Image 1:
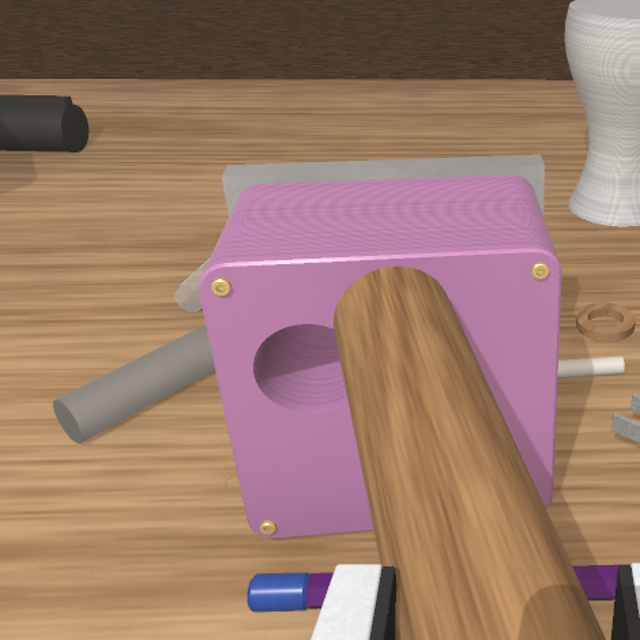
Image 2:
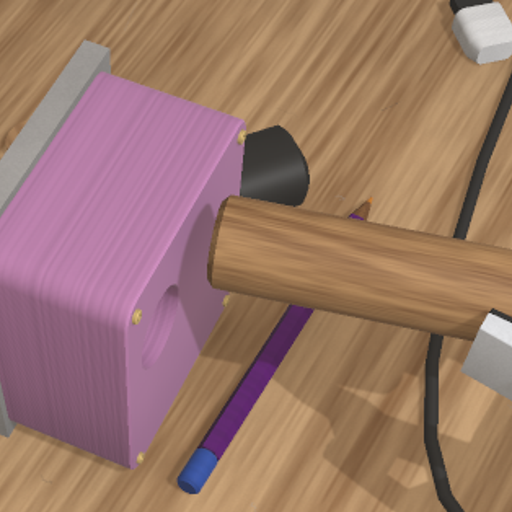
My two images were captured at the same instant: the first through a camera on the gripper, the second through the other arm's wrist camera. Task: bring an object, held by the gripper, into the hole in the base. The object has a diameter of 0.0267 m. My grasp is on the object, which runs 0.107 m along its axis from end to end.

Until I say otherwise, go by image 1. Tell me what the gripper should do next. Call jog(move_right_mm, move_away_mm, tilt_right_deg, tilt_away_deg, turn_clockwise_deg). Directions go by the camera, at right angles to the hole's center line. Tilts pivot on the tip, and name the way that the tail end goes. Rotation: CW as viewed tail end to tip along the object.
jog(-17.4, 23.4, -10, 2, 0)
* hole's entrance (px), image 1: (309, 370)
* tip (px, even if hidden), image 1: (391, 314)
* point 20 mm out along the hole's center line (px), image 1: (300, 422)
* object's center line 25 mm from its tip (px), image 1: (411, 375)
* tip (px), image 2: (215, 240)
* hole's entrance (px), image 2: (160, 327)
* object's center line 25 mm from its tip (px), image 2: (299, 257)
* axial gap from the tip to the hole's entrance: 8 mm
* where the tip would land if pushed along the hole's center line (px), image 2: (191, 231)
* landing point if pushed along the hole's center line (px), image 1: (392, 296)
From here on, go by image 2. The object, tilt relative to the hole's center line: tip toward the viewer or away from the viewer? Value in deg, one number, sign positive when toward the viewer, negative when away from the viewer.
6
